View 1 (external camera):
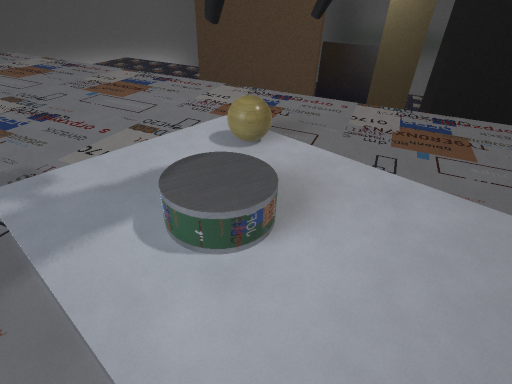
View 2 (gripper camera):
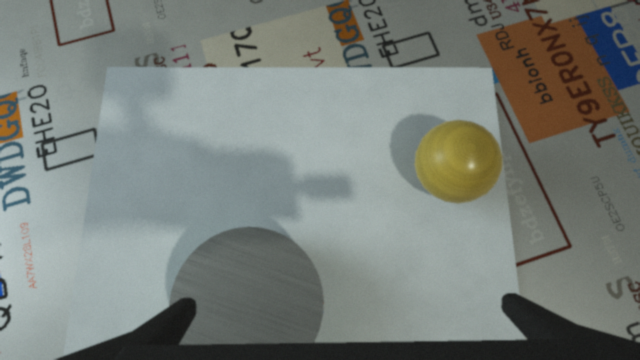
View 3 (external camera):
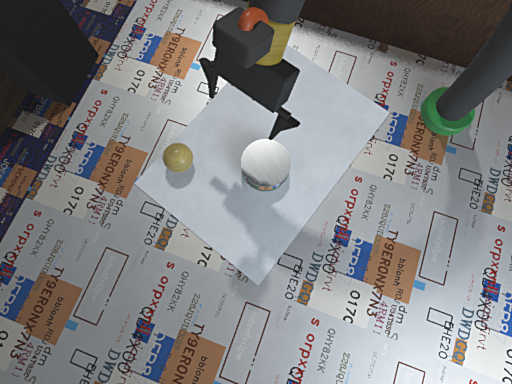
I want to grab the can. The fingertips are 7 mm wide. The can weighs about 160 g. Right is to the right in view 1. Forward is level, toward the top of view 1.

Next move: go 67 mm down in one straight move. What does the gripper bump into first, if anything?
Nothing
